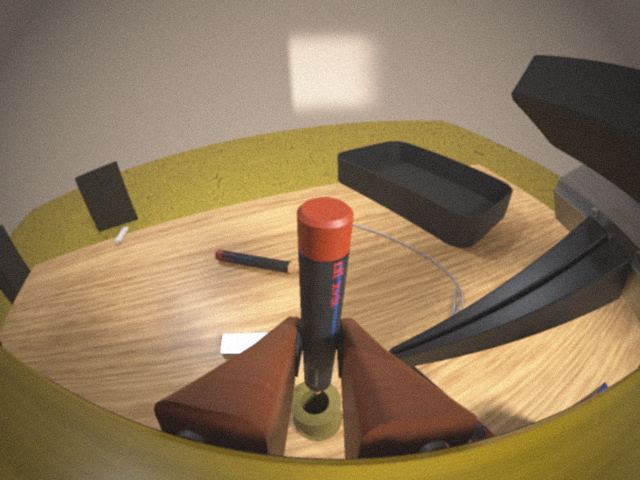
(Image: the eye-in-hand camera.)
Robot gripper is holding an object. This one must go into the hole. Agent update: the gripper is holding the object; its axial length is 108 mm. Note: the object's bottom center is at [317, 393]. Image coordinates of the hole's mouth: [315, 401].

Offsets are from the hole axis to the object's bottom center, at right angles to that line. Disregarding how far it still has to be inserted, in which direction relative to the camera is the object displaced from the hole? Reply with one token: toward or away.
away
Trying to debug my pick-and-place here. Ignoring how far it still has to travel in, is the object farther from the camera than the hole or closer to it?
Farther
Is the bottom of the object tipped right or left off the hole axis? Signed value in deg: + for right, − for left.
-3
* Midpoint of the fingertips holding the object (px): [320, 332]
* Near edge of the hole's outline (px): [317, 414]
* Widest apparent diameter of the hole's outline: 29 px
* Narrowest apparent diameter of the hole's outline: 26 px
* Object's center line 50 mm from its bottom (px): [319, 347]
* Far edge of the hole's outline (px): [313, 388]
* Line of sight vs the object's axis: 20°
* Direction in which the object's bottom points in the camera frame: [-0.01, 0.78, 0.63]
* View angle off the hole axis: 18°
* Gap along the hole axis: 10.6 mm
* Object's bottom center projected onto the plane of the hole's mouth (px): [318, 399]
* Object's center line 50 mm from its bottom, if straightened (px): [311, 347]
